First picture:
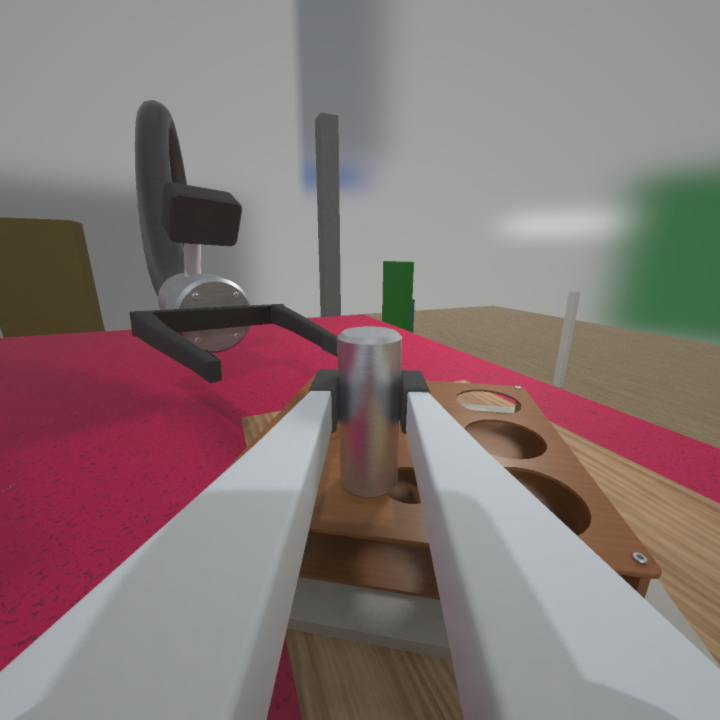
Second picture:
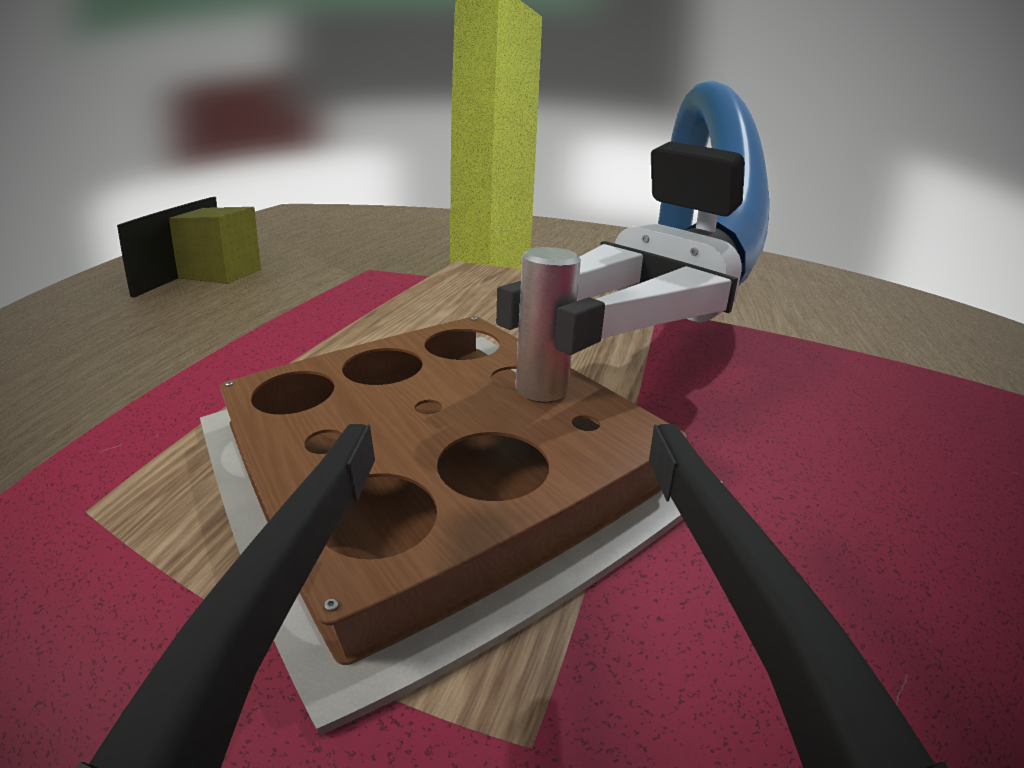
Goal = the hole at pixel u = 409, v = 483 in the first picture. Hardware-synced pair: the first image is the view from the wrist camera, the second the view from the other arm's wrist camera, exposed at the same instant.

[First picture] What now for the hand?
Shift the held rod 18.0 mm right. Then slide it straight in.
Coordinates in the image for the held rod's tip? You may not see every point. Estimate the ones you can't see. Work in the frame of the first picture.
(368, 481)
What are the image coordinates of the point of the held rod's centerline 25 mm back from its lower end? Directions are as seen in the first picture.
(369, 431)
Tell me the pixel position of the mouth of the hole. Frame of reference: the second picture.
(515, 377)
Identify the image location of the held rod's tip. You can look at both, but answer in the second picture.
(541, 391)
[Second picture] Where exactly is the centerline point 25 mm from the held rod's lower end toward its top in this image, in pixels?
(545, 344)
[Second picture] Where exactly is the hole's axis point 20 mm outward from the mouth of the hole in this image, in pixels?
(517, 341)
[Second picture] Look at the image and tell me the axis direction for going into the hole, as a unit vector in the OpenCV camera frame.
[-0.04, 0.88, 0.48]
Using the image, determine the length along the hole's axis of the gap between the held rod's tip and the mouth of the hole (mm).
0.2
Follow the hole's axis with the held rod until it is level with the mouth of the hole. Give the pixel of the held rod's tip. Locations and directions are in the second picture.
(541, 391)
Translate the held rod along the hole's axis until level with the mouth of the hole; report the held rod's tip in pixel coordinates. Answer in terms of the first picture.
(368, 481)
